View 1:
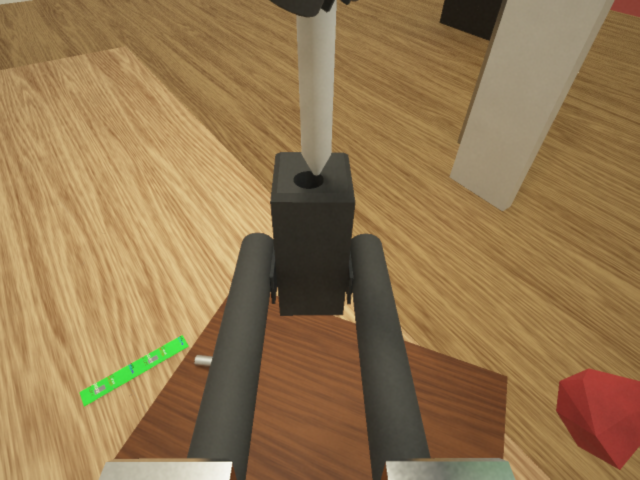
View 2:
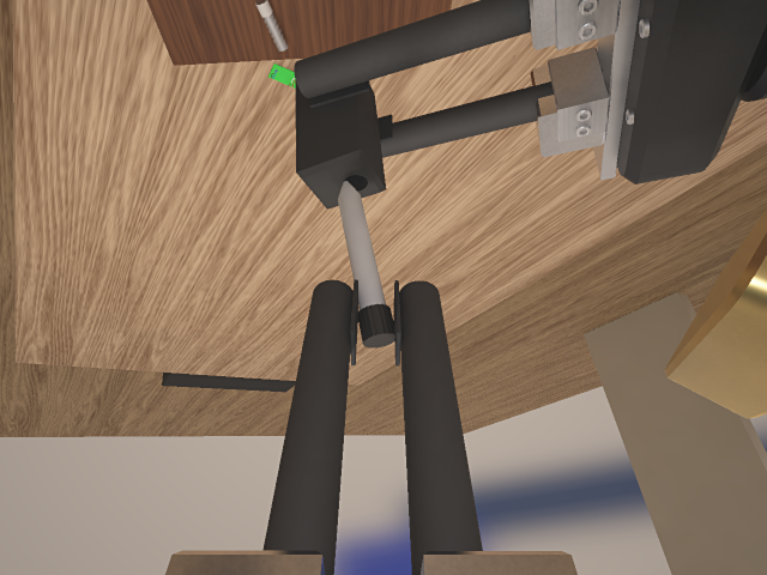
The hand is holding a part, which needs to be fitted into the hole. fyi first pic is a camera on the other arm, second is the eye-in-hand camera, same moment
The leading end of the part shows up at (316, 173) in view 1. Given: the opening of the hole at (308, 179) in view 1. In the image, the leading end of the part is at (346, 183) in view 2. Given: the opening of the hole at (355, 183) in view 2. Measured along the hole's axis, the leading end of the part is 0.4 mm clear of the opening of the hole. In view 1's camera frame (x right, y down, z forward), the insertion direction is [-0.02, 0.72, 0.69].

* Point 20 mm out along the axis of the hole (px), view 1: (308, 113)
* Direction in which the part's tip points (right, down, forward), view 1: [-0.01, 0.64, 0.77]
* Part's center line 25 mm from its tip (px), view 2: (358, 239)
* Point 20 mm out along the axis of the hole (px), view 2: (359, 229)
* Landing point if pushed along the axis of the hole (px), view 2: (345, 182)
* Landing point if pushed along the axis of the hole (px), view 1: (316, 174)
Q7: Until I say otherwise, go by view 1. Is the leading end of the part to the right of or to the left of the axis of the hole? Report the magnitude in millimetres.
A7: 2 mm right
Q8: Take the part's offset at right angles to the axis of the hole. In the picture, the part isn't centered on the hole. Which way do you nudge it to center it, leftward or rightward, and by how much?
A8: Leftward, 2 mm
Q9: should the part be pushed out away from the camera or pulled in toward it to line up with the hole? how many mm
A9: pulled in toward the camera, 3 mm
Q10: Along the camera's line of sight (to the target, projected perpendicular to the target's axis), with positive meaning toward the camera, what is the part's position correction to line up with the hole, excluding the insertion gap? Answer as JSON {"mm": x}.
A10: {"mm": 3}
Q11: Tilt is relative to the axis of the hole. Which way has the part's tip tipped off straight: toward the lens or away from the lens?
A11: Away from the lens, by 6°.
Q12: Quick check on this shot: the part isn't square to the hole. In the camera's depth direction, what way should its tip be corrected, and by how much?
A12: Toward the camera, 6°
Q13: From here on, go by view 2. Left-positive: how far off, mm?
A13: 3 mm
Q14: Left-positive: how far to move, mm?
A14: -3 mm
